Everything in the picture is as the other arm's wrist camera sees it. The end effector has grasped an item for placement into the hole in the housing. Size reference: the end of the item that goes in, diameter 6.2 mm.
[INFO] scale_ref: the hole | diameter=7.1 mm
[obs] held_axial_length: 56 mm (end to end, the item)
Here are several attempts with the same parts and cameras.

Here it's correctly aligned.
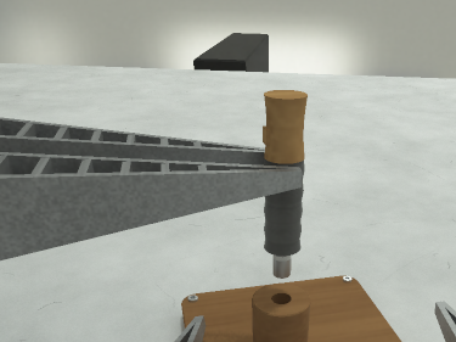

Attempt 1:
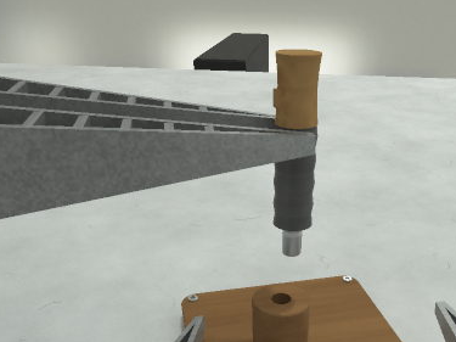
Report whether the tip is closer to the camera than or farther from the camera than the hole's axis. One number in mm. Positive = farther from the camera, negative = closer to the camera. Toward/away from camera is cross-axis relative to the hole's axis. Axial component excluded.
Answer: -3
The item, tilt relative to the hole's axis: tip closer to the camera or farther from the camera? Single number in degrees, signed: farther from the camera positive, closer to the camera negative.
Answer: 0
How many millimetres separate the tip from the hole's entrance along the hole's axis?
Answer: 20 mm

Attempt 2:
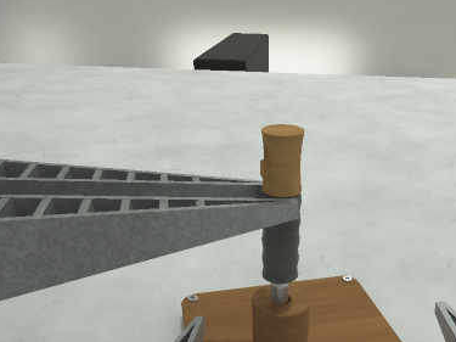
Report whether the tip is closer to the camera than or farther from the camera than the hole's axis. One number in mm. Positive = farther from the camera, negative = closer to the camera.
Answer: -4
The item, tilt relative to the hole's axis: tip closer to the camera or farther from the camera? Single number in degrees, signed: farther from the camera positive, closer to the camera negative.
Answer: 0
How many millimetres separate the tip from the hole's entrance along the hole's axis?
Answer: 2 mm

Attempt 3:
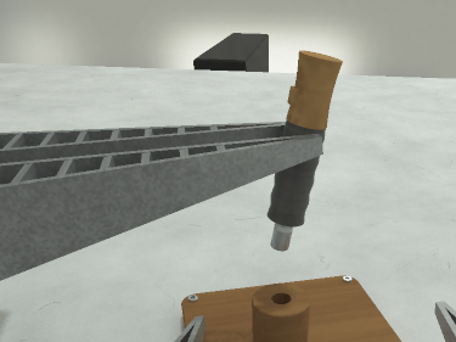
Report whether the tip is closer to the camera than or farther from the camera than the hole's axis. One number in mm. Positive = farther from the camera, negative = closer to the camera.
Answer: 1
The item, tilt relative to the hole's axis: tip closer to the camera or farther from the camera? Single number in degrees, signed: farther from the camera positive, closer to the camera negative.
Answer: -1
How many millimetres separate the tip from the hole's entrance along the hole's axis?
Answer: 20 mm

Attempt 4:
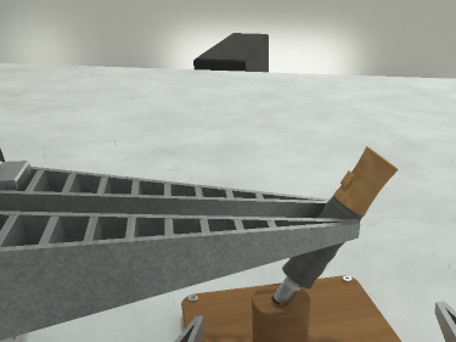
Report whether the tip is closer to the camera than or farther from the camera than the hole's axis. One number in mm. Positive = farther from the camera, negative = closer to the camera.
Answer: -4
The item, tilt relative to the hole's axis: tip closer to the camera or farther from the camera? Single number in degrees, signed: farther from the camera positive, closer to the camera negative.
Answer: -8
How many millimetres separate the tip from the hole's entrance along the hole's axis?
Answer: 2 mm

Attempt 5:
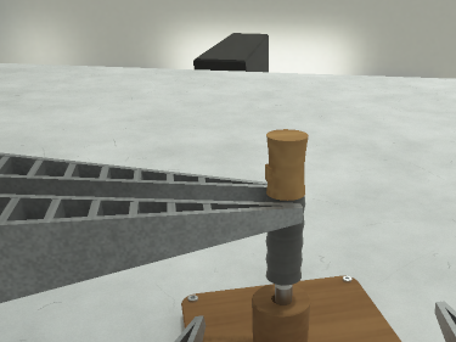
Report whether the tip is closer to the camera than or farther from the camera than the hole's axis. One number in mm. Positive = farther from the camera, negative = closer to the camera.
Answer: -2
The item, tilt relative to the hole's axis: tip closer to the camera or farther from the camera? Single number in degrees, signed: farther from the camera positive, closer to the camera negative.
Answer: 0
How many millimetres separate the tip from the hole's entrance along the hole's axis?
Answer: 0 mm

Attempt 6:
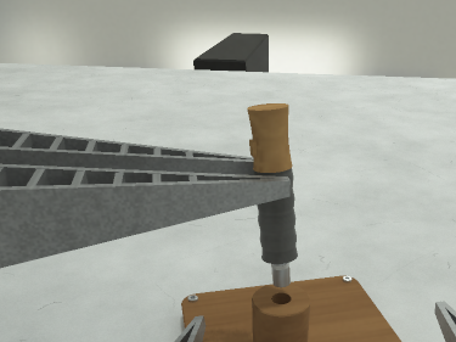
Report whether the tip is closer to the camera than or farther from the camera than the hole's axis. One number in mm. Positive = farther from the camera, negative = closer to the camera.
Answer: 0
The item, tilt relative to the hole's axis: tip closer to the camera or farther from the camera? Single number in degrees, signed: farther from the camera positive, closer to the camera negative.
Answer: -4
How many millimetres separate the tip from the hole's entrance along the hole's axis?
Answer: 7 mm

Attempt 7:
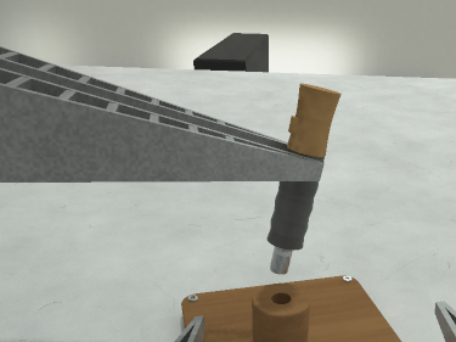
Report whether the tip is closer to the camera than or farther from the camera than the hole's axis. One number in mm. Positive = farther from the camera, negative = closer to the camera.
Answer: -1
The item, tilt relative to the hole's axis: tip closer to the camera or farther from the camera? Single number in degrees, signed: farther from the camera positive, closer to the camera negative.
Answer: -6
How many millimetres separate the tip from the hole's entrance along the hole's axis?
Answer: 12 mm
